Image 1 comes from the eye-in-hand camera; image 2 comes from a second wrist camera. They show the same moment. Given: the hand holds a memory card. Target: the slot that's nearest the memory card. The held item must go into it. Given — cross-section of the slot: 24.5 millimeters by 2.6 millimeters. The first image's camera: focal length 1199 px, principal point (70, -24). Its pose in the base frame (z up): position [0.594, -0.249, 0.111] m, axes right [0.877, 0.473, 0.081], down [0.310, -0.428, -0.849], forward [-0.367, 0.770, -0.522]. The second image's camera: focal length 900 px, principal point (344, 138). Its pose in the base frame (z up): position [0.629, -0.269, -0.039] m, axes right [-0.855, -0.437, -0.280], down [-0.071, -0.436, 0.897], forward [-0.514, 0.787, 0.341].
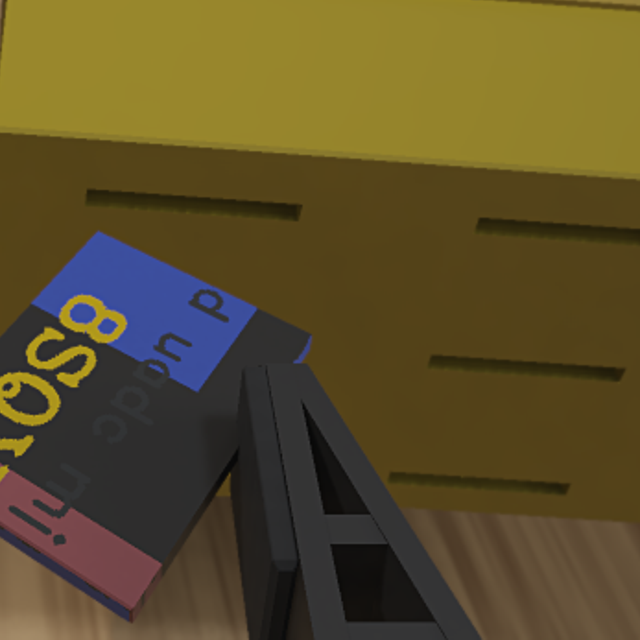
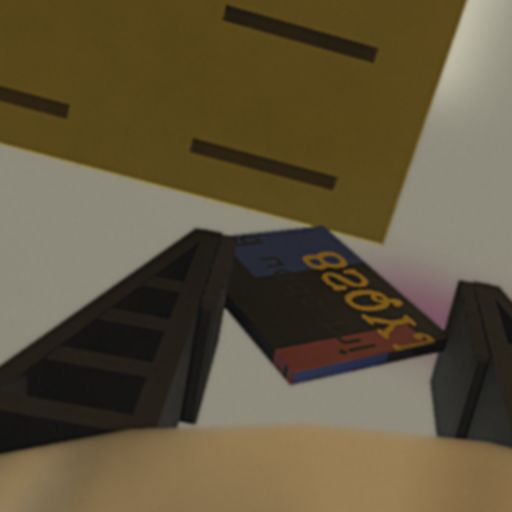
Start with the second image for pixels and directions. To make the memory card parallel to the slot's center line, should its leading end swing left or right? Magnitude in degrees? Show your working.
Leading end at (254, 238)
30 mm back along its center line: (367, 351)
If it were straight, that would be at (228, 355)
The difference has a component of 137.5 px right
At about 8.3 px/mm, that's 137.5 / 8.3 = 16.6 mm
Its back end leans asin(16.6 / 30) = 34° that way, so its leading end points left
Final answer: right, 34°
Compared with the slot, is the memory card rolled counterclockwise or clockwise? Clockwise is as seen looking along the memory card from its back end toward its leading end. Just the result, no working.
counterclockwise
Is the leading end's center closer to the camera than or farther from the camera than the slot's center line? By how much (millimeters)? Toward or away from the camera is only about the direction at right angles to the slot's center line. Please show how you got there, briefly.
The second image: leading end at (254, 238), slot at (264, 164)
The first image: leading end at (200, 286), slot at (193, 205)
Let g be the gap along the axis, d the offset away from the second image's camera, and s the offset to the right in the second image
s ≈ 1.0 mm
In the second image it looks 10.9 mm out along the axis: 0.39 g + 0.92 d - 0.01 s = 10.9
In the first image it looks 7.9 mm out along the axis: 0.68 g - 0.73 d - 0.12 s = 7.9
Solving: g = 16.9 mm, d = 4.7 mm
Final answer: farther, 4.7 mm
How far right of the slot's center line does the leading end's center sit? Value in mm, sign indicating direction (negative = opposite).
1.0
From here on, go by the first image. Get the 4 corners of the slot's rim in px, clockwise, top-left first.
(86, 188), (302, 204), (298, 221), (84, 206)
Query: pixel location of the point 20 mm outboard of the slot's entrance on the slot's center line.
(208, 343)
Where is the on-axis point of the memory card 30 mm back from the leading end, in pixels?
(20, 516)
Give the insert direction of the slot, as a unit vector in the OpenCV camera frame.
[0.02, -0.52, 0.85]
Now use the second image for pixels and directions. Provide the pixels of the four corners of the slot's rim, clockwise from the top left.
(192, 137), (338, 177), (333, 190), (189, 152)
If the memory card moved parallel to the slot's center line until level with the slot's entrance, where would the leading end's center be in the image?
(264, 191)
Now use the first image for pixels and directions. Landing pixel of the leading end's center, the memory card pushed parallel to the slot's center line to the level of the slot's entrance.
(188, 173)
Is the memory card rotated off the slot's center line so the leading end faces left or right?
right
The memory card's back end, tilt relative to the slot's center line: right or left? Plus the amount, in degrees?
left, 33°
